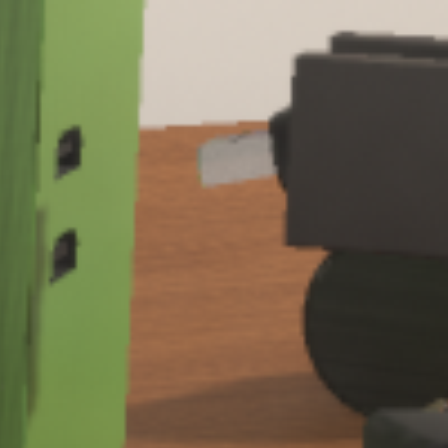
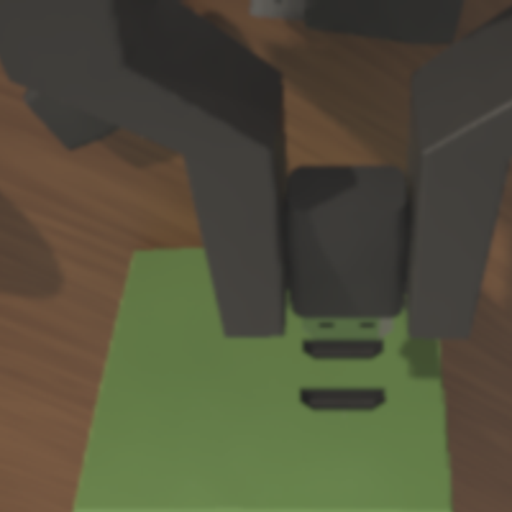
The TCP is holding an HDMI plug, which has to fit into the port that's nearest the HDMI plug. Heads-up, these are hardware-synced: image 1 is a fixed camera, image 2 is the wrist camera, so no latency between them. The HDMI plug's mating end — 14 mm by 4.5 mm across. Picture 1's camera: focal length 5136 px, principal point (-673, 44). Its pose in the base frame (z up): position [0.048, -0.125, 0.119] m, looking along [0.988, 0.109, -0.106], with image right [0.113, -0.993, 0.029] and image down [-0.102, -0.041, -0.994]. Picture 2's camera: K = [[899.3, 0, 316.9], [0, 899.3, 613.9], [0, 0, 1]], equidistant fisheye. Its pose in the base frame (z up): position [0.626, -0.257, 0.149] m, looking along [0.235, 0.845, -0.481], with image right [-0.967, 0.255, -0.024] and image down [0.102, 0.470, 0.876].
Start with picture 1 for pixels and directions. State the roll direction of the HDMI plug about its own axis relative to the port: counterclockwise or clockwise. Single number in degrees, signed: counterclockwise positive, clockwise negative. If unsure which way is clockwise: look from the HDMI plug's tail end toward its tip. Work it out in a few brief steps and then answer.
Across its tip, its midline runs from (204, 142) to (211, 180)
Matched to the port, that would run from (204, 142) to (211, 180)
So it's rolled about 0°
=> 0

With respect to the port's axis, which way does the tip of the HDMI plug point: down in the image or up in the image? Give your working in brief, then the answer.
Tip at (208, 161)
10 mm back along its center line: (293, 147)
If it were straight, that would be at (294, 167)
The difference has a component of 20.1 px up in the image
At about 8.64 px/mm, that's 20.1 / 8.64 = 2.3 mm
Its tail end leans asin(2.3 / 10) = 13° that way, so its tip points down in the image
=> down

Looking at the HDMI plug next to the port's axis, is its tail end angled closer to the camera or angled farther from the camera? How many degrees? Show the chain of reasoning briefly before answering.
If it were straight, the HDMI plug would be seen about 80° from end-on
It's seen about 79° from end-on
Its tail end leans 80 - 79 = 1° closer to the camera, so its tip points farther from the camera
=> 1° closer
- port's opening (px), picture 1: (68, 151)
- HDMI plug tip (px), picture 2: (347, 328)
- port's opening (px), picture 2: (342, 399)
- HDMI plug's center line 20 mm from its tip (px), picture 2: (346, 249)
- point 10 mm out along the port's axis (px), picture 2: (342, 357)
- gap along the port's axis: 16.6 mm
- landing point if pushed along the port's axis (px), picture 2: (346, 399)
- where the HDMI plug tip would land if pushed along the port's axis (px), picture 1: (67, 151)
